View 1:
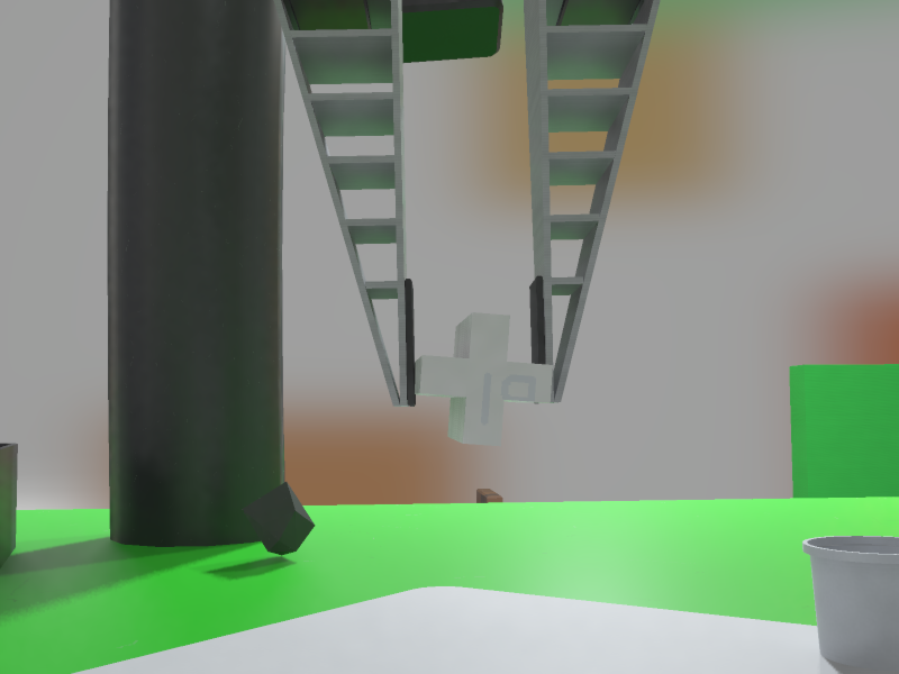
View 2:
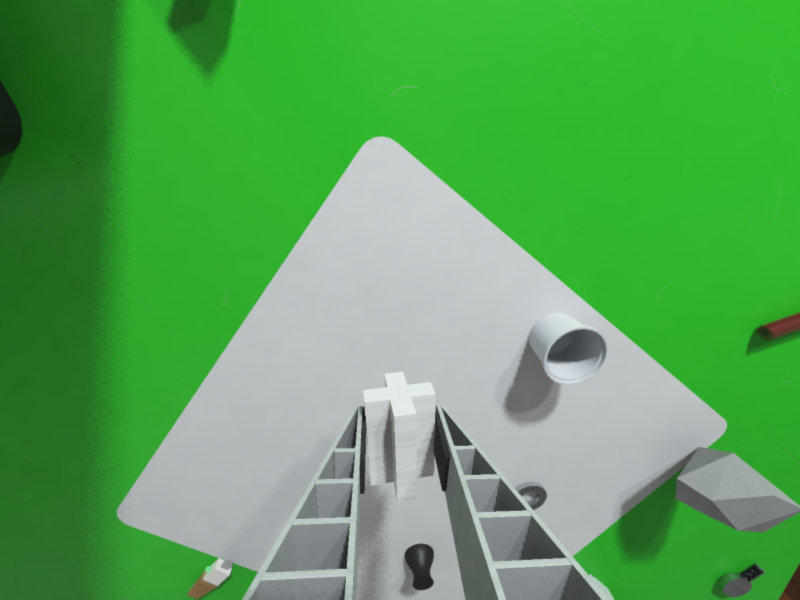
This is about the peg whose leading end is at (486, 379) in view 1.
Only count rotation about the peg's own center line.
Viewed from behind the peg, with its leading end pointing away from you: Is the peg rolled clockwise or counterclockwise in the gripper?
Counterclockwise
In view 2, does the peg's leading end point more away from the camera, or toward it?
Away
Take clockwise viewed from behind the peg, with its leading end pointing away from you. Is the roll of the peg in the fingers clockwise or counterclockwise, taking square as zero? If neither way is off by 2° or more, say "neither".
Counterclockwise
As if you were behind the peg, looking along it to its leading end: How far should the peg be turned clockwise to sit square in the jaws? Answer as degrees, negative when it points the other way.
6
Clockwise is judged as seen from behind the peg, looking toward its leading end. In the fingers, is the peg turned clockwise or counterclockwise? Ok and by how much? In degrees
Counterclockwise, 6°
